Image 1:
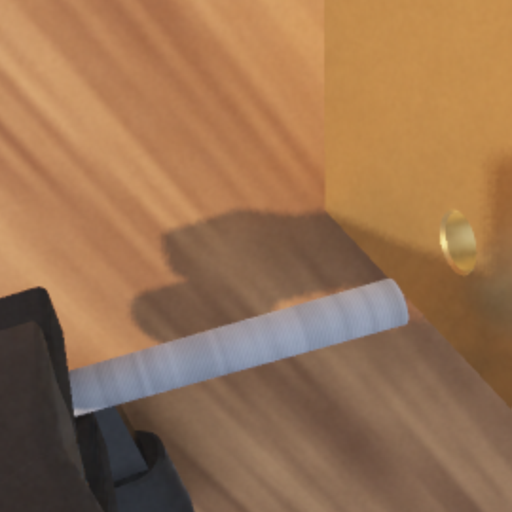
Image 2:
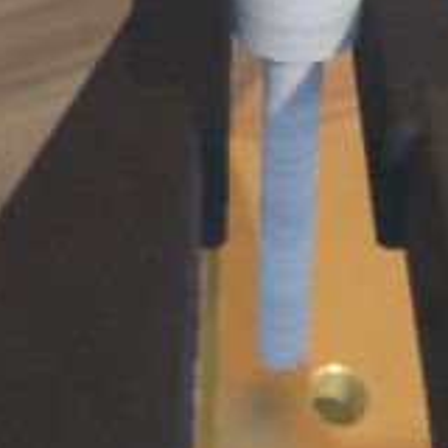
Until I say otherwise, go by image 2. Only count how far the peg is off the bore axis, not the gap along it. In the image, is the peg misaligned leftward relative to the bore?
Yes
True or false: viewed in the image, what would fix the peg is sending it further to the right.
True
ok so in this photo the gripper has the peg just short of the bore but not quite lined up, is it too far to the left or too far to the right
too far to the left
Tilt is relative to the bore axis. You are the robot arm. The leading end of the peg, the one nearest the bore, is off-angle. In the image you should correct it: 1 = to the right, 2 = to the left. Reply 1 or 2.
2
